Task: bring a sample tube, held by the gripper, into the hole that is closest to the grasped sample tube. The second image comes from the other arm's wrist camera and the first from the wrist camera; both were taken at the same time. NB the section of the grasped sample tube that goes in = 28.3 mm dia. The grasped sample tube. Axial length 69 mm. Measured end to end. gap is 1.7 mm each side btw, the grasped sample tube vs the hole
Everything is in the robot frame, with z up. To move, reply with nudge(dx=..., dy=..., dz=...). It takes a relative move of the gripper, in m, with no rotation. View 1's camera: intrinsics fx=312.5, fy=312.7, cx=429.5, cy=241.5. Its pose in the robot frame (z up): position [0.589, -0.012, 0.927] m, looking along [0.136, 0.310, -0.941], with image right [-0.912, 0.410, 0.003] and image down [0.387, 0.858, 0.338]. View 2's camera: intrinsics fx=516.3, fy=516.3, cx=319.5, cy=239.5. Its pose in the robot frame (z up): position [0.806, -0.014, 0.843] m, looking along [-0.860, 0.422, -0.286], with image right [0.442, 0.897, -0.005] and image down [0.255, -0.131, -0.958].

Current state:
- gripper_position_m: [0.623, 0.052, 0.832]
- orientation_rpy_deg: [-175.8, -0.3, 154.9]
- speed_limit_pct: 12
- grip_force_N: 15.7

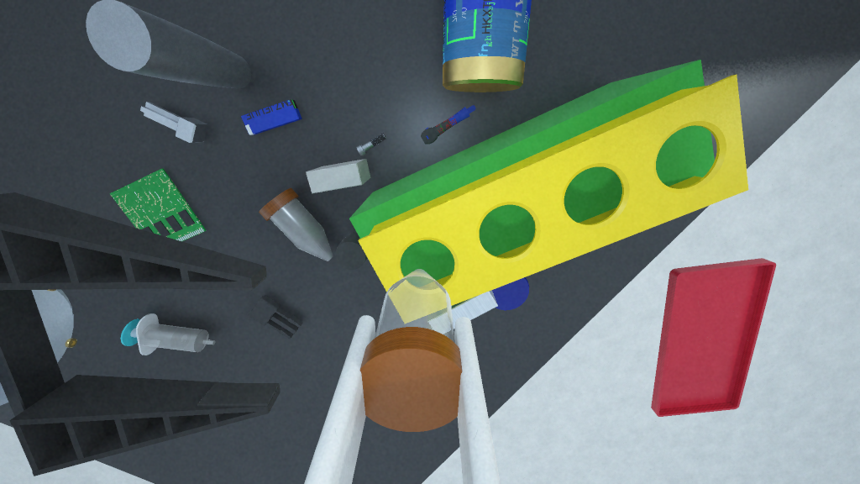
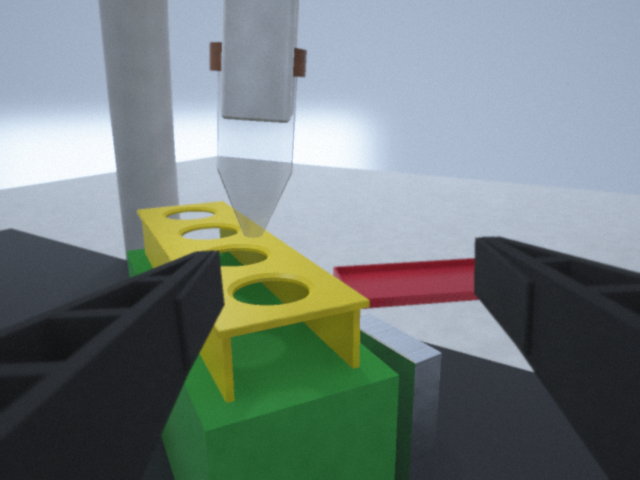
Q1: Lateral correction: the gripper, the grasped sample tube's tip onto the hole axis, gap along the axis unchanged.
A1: nudge(dx=-0.001, dy=0.007, dz=0.000)
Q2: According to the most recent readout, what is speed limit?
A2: 12%
